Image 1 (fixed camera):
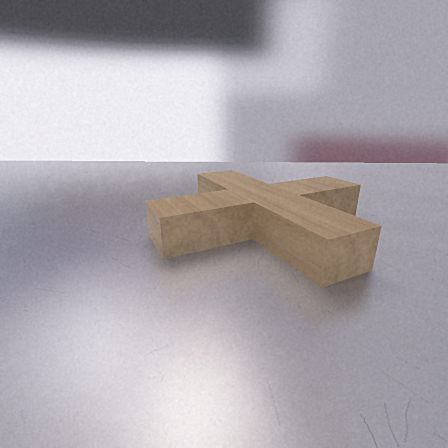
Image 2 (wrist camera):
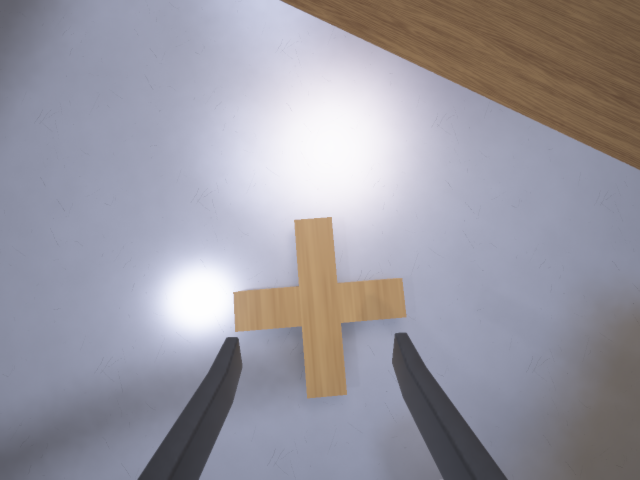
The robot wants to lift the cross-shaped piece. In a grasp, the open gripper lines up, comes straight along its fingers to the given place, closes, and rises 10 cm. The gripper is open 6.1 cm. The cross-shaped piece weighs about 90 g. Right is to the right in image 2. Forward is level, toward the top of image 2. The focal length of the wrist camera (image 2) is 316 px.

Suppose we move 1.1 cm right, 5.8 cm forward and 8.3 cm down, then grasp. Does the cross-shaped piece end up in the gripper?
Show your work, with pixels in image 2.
Open fingertips: [288, 234] and [377, 232]
Their height above the table: 5.4 cm
Way in: clear.
Between the pads: nothing. They close 3.3 cm short of it.
Answer: No
